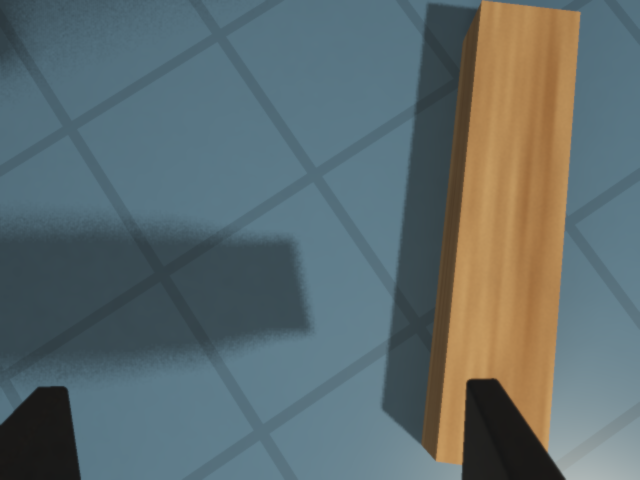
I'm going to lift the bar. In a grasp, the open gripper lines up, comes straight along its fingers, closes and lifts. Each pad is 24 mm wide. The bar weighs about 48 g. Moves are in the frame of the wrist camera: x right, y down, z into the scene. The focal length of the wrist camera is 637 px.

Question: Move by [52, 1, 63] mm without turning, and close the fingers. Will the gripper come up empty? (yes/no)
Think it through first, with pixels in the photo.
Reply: Open fingertips: [359, 375] and [604, 371]
Their height above the table: 11 mm
Way in: clear.
The fingers overlap it by 21 mm from their tips.
Width at the pads: 30 mm
Once gripped, the pads press on it head-on.
Weight: about 48 g
Center of mass: [499, 232]
The pads can hold that.
Answer: no

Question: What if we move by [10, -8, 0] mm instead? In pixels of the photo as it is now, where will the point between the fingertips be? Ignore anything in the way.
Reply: [328, 395]

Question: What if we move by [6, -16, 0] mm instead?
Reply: [304, 348]

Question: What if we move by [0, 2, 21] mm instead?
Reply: [277, 422]

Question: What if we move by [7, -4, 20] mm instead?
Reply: [310, 394]

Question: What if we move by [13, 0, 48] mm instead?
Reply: [338, 381]

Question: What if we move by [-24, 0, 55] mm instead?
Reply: [192, 376]

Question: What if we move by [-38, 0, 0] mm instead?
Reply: [46, 443]

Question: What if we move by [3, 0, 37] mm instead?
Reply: [297, 391]
